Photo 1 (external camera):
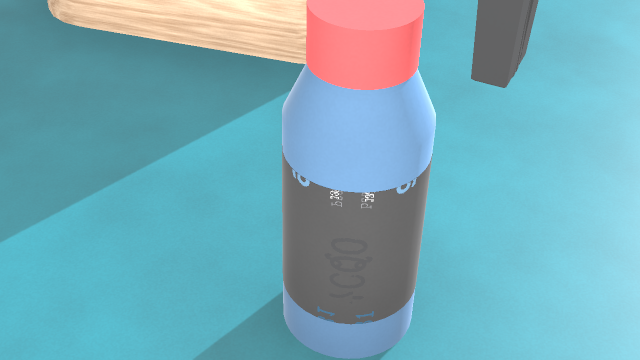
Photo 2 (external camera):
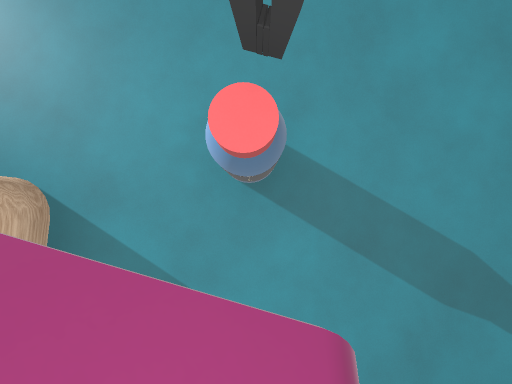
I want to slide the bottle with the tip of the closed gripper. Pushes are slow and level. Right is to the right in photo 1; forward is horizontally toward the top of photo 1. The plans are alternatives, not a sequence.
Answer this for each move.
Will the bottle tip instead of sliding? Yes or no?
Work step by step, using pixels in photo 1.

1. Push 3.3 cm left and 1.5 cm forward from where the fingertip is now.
Center of mass: (354, 192)
Path: (498, 70) to (355, 35)
The push is 9.6 cm up, and the edge of the base is 2.0 cm past the center of mass.
Tipping takes table friction over about 0.2, and most tables have more.
Answer: Yes

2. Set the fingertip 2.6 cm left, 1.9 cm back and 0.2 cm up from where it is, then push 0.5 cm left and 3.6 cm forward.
Center of mass: (354, 192)
Path: (392, 106) to (361, 25)
The push is 9.8 cm up, and the edge of the base is 2.0 cm past the center of mass.
Tipping takes table friction over about 0.2, and most tables have more.
Answer: Yes
